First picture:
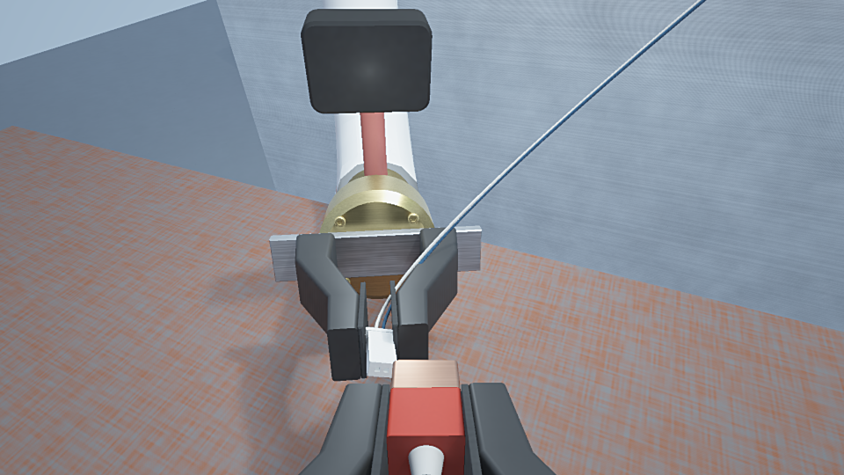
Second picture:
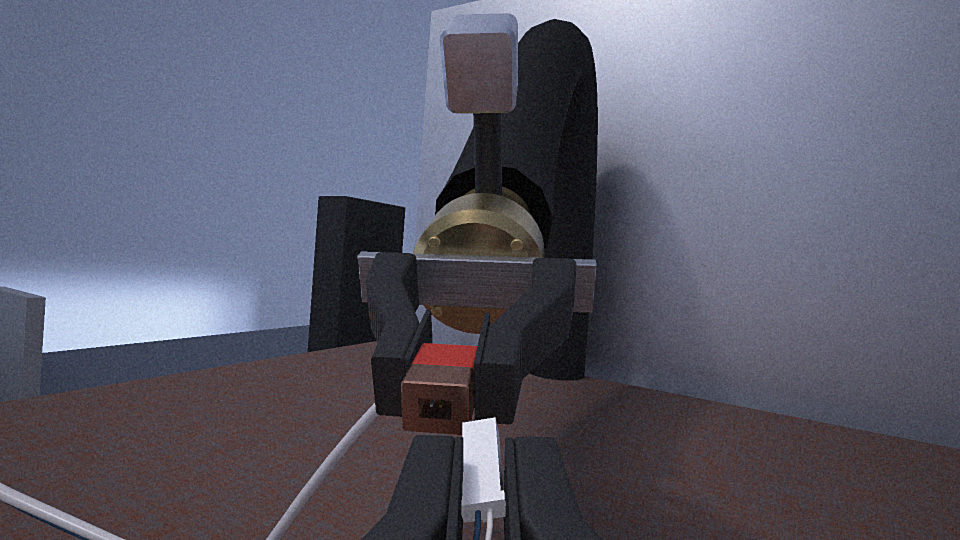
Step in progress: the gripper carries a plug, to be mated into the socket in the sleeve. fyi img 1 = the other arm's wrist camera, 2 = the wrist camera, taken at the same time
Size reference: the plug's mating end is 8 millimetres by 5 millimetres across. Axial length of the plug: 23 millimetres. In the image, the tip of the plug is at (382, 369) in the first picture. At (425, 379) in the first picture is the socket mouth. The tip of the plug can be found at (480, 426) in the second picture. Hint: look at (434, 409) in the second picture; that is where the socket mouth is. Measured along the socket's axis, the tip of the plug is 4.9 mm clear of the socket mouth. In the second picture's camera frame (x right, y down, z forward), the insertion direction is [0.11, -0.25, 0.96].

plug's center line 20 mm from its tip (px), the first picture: (379, 339)
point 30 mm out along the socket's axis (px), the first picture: (424, 314)
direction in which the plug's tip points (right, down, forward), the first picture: [0.13, 0.19, -0.97]
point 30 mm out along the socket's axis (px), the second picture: (405, 489)
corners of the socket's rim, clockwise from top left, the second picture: (418, 398), (451, 400), (451, 419), (418, 417)
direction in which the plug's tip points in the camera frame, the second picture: [-0.02, -0.48, 0.88]
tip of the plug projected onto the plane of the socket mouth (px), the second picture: (482, 415)
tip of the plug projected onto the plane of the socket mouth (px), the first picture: (380, 382)
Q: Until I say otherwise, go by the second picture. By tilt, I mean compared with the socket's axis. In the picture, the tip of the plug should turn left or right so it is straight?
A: right
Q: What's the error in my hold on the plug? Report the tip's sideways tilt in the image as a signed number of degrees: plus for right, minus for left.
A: -10.9°
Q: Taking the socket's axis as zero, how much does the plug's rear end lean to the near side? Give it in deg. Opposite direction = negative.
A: -11.9
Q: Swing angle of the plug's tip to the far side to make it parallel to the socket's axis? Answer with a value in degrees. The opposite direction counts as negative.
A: 11.9
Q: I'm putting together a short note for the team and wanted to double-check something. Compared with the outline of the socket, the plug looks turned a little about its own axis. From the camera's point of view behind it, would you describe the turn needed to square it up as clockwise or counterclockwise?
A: Clockwise
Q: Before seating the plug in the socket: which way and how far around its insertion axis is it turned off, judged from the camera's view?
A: counterclockwise 11.0°
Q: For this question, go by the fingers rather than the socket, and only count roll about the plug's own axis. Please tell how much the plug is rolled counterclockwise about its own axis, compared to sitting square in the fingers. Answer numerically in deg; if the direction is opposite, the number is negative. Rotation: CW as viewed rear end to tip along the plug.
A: 11.2
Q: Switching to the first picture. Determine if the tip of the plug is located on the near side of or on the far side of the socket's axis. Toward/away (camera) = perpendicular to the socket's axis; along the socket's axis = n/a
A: far side
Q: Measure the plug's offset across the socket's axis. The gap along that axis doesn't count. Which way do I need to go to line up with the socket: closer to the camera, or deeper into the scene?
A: Closer to the camera.
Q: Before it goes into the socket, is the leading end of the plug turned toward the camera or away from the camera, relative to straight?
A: toward
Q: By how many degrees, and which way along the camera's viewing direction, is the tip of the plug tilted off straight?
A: 14.6° toward the camera
